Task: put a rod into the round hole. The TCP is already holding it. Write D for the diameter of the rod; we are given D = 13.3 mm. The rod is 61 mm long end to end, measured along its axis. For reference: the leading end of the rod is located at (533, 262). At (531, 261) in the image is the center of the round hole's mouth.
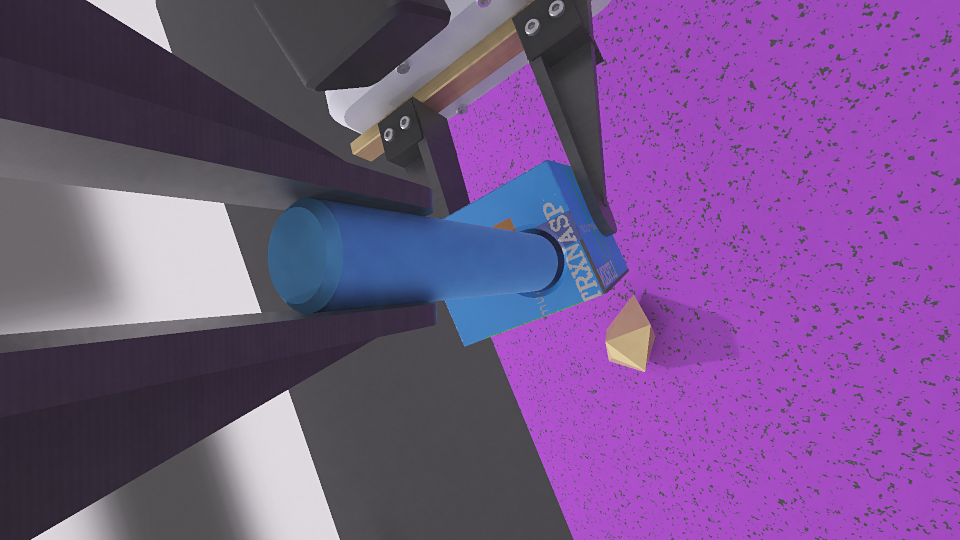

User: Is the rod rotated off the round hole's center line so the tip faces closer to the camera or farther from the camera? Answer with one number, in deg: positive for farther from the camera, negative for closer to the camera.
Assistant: -3

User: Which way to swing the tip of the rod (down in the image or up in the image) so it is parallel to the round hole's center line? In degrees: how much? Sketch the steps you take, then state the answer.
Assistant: Tip at (533, 262)
50 mm back along its center line: (371, 257)
If it were straight, that would be at (402, 311)
The difference has a component of 61.9 px up in the image
At about 7.52 px/mm, that's 61.9 / 7.52 = 8.2 mm
Its tail end leans asin(8.2 / 50) = 9° that way, so its tip points down in the image
Answer: Up, 9°

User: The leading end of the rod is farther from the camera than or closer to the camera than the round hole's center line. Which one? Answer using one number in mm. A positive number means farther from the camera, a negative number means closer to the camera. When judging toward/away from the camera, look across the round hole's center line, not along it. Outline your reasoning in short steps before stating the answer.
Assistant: Tip at (533, 262), round hole at (531, 261)
Gap along the axis ≈ 4.0 mm
Pushed straight in, it lands at (538, 260)
Its miss has a component of 7.3 px closer to the camera
Scale that way ≈ 3.87 px/mm
Offset = 7.3 / 3.87 = 1.9 mm
Answer: -1.9
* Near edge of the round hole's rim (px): (560, 250)
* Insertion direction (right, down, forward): [0.45, -0.14, 0.88]
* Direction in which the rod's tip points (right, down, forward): [0.54, 0.00, 0.84]
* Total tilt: 10°
